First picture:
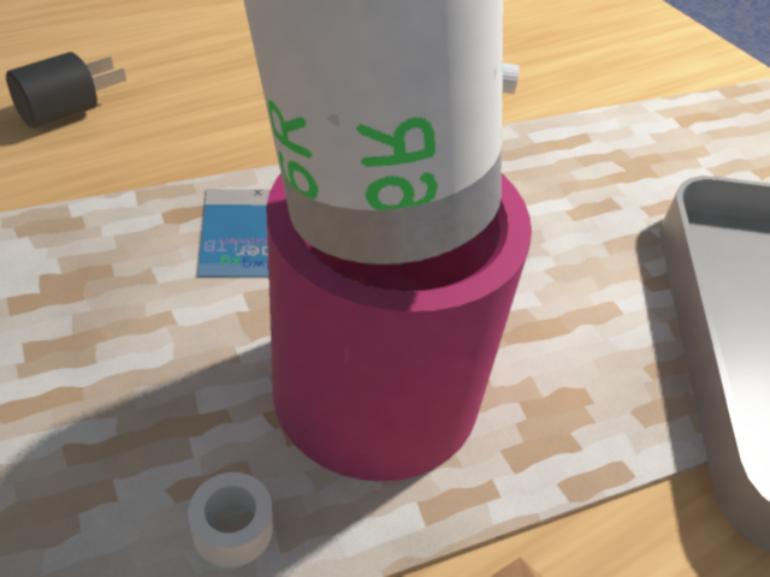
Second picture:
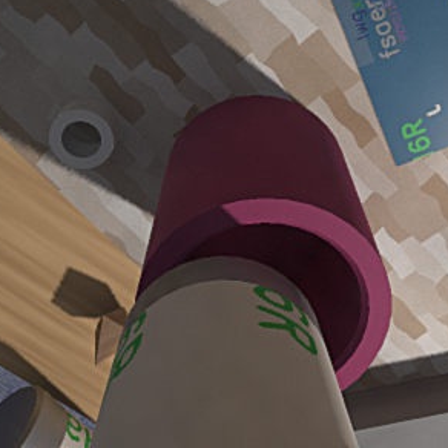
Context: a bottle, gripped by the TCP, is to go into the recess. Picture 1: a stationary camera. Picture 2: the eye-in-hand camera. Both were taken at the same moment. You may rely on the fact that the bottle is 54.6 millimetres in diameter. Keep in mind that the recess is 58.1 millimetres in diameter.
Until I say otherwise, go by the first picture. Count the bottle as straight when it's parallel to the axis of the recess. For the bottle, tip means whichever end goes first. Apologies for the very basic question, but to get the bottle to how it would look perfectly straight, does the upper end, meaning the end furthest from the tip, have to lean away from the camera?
No

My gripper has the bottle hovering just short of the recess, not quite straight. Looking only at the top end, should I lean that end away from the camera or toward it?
Toward the camera.

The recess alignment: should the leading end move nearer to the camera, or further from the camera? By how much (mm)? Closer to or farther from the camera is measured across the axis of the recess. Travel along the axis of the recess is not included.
further, 12.1 mm

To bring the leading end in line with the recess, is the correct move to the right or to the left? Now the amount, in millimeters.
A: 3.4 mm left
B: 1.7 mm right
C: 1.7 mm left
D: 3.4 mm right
B

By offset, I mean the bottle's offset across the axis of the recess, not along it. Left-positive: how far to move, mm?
-1.7 mm

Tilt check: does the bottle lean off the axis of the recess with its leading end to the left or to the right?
right

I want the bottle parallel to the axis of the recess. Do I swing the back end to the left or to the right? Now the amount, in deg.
right, 10.7°

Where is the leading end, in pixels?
(394, 202)

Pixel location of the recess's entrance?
(400, 211)

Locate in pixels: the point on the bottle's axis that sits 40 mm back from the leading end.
(379, 56)

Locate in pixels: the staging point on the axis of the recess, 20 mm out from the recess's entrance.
(407, 154)

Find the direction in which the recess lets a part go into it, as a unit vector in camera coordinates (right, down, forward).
[-0.08, 0.68, 0.73]

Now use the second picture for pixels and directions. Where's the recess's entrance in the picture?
(264, 313)

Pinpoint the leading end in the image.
(221, 349)

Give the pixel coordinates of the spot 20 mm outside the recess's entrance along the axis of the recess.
(267, 362)

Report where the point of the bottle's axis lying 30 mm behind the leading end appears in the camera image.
(222, 418)

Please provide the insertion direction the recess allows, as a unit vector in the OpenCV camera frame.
[-0.03, -0.31, 0.95]

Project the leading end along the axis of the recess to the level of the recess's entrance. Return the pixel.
(222, 317)

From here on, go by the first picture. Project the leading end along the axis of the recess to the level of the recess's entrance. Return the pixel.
(390, 239)

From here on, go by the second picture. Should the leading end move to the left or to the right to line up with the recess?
right
